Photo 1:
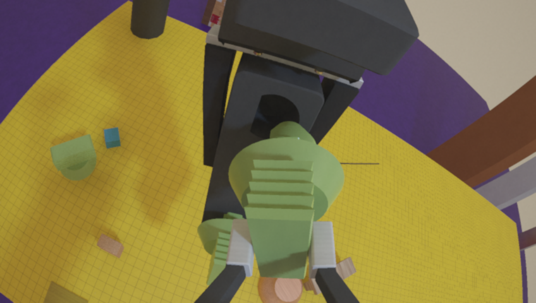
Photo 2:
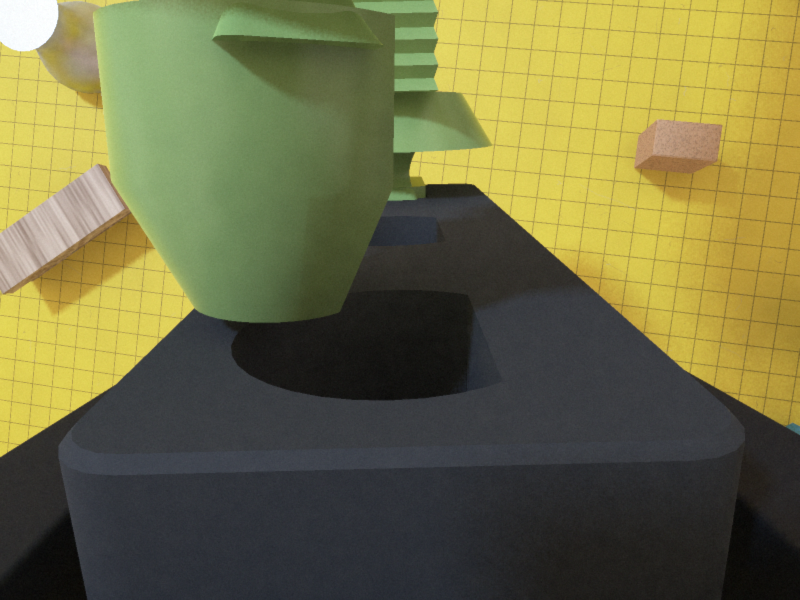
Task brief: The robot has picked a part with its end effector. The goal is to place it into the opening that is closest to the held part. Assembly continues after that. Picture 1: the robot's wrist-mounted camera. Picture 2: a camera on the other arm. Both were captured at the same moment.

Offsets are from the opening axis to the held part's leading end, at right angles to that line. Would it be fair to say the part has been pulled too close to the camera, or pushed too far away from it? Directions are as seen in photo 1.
pushed
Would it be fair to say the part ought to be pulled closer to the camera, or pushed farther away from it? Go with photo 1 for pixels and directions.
pulled
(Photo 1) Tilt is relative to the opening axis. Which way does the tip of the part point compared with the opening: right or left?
Right
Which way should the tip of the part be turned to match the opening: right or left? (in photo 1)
Left
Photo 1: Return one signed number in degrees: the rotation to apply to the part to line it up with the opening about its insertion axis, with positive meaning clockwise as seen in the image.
20
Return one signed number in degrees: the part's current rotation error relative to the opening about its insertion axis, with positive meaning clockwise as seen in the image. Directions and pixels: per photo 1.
-20
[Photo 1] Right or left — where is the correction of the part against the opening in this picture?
Left
